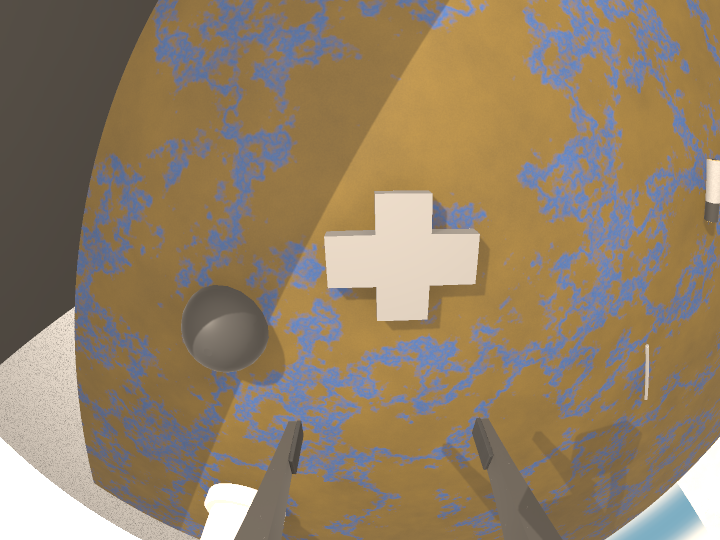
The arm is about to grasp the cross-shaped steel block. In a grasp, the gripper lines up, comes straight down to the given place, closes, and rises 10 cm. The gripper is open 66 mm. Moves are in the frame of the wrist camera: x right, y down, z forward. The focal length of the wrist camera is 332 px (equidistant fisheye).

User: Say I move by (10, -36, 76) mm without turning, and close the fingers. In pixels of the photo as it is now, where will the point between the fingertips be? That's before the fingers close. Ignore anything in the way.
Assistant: (395, 311)

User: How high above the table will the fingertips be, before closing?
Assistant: 5 mm

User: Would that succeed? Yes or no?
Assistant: Yes
